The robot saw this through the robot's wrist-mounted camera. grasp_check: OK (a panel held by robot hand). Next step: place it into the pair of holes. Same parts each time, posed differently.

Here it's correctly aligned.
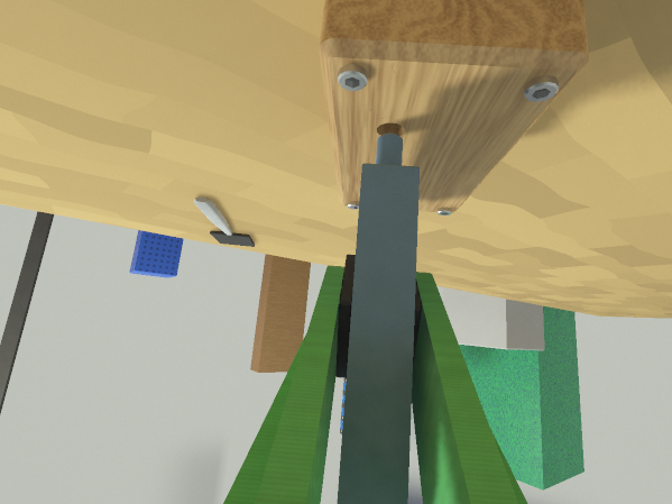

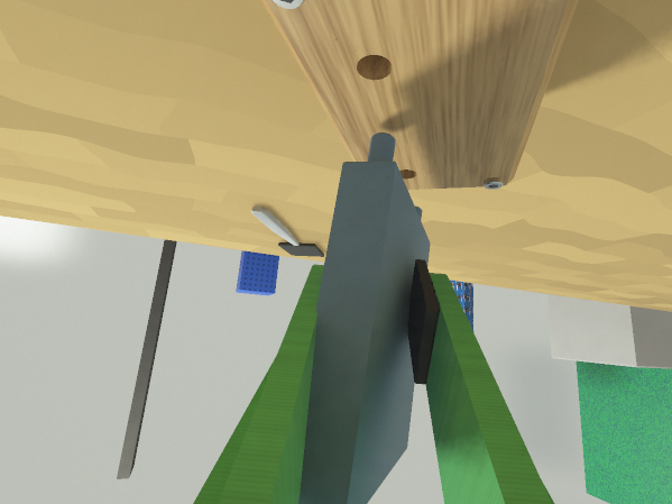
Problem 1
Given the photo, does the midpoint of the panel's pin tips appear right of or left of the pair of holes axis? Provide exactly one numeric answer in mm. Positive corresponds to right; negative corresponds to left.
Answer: 2
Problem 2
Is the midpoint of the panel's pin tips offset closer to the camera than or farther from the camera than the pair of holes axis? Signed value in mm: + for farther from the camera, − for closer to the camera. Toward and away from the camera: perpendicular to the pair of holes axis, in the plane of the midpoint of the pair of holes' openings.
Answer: 18
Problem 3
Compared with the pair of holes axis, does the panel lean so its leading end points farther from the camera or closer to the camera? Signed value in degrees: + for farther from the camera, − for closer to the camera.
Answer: 0.6
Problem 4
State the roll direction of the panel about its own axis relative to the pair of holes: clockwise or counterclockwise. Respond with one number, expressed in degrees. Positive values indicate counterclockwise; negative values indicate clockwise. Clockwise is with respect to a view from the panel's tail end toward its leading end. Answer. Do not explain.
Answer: 3.0
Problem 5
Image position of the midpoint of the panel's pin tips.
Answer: (401, 179)
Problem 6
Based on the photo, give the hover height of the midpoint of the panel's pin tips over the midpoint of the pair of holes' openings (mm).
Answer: 2

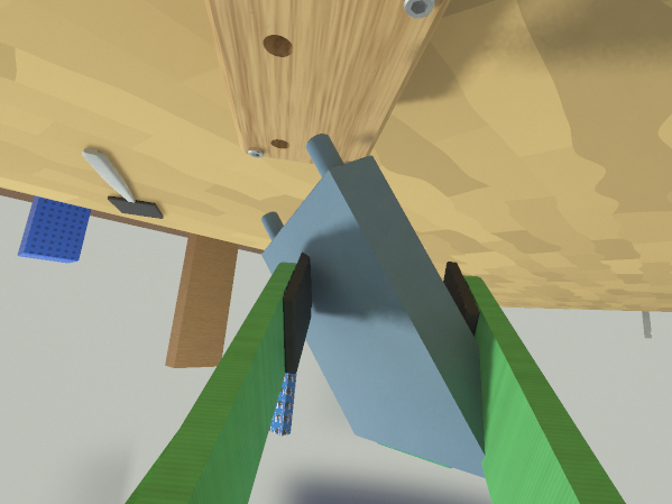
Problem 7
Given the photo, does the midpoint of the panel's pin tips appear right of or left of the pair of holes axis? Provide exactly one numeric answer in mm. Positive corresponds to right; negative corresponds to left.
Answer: 4
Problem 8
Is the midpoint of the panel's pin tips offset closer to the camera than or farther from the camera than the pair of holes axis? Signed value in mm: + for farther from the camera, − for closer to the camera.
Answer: 4
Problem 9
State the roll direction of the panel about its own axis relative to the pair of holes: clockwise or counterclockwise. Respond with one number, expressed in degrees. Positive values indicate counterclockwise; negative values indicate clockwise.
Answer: -17.3
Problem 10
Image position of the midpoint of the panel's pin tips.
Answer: (287, 184)
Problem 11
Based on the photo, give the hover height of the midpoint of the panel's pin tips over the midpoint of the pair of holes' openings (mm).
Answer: 18

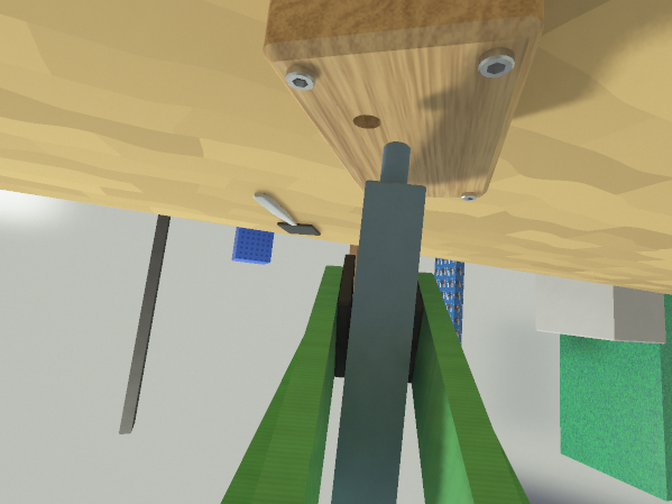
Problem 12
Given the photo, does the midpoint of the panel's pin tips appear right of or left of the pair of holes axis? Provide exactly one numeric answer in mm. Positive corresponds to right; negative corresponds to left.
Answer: 2
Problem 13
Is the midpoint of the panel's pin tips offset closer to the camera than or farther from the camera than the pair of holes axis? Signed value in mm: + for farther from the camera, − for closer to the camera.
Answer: -2
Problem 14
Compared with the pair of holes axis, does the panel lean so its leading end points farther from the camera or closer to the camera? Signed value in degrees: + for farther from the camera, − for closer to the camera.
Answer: -5.1
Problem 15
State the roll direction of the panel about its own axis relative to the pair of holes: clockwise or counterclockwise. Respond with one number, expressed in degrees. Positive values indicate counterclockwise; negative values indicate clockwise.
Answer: -13.5
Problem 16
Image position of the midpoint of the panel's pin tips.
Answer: (389, 173)
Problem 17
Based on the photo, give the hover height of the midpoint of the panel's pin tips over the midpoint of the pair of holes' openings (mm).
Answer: 4

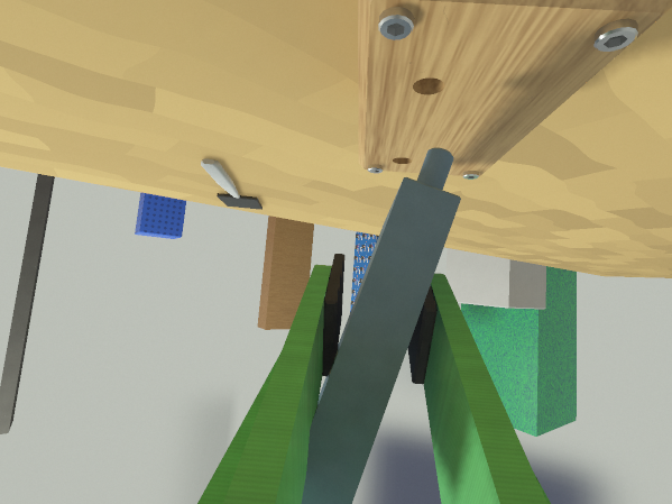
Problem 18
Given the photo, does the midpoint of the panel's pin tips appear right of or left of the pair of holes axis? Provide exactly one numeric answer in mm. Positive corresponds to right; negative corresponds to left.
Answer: 3
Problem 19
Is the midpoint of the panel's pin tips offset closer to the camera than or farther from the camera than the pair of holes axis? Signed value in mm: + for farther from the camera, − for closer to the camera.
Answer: 5
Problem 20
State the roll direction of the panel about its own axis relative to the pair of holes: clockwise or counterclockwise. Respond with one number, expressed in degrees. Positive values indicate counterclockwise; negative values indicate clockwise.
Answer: 0.0
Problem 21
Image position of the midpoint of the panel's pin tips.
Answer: (423, 180)
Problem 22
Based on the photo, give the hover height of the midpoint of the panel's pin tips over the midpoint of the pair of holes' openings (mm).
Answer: 10
